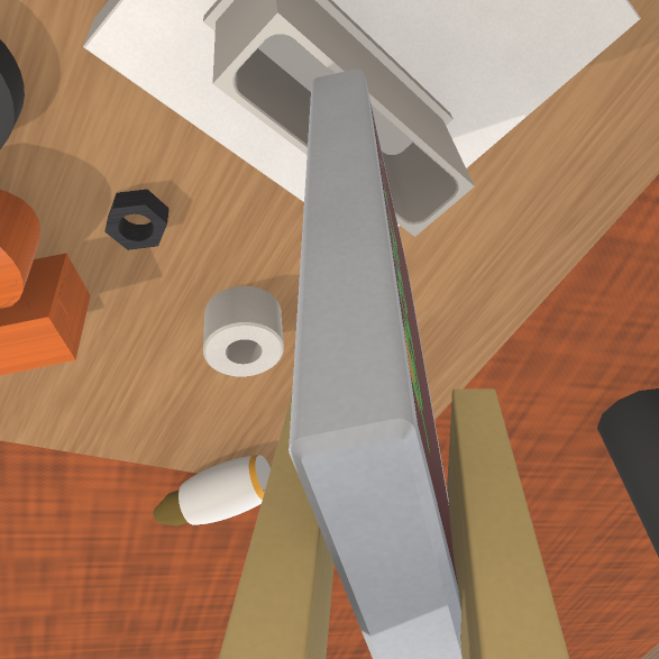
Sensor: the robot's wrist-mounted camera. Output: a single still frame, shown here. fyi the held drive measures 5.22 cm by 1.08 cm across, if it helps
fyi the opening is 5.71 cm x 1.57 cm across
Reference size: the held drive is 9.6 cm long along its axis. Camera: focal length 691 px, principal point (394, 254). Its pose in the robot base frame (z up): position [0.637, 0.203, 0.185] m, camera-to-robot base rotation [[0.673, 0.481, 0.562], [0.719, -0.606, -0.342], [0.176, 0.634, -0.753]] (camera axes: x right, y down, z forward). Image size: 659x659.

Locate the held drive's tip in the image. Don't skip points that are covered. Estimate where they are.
(364, 186)
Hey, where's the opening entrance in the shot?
(355, 139)
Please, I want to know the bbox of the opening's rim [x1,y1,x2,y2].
[234, 38, 456, 220]
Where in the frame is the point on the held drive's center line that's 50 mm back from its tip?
(378, 329)
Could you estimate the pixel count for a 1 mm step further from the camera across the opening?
4.0
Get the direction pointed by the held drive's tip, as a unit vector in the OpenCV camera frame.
[-0.08, -0.53, 0.84]
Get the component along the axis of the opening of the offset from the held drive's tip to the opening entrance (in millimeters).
5.7 mm
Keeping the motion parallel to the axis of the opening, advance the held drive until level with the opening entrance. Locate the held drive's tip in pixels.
(360, 172)
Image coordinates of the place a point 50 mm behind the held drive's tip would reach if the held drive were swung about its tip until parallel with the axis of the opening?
(408, 357)
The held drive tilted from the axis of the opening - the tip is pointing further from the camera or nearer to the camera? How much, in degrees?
Further, 9°
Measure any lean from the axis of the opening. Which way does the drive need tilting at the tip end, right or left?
Left
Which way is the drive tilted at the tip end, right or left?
Right
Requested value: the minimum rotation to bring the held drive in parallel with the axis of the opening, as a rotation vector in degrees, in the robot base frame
[1, 9, 0]
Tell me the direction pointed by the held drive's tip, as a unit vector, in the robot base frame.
[0.16, -0.02, -0.99]
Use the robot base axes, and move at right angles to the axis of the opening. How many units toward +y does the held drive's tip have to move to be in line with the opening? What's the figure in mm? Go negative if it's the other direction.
+5.2
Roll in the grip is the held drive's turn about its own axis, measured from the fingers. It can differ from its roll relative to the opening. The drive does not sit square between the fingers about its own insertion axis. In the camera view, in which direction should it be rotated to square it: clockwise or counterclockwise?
Clockwise
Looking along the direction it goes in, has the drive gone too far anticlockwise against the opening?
No
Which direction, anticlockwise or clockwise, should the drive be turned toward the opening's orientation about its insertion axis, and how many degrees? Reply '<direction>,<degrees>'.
anticlockwise,33
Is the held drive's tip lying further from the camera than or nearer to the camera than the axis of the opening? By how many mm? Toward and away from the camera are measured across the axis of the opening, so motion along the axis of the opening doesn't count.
Further, 8.4 mm
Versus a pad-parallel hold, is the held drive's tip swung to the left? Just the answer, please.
Yes
